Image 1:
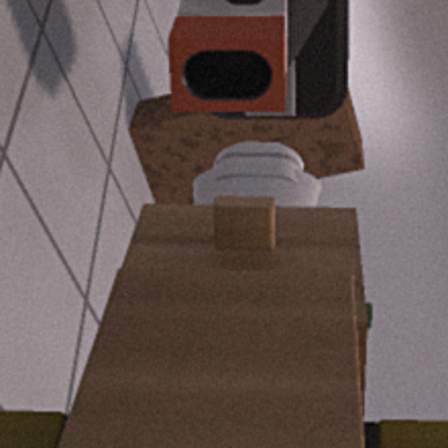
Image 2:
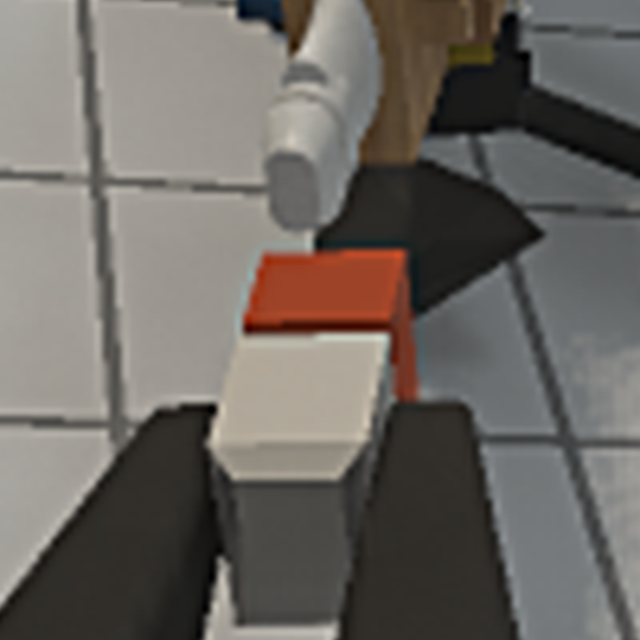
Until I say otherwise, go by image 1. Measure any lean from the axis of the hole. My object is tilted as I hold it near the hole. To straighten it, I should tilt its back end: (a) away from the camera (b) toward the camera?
a

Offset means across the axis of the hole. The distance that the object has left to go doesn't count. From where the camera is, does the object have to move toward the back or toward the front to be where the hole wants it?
front

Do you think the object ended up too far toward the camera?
No

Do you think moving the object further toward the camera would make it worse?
No

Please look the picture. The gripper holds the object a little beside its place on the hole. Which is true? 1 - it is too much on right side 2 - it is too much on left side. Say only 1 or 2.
1
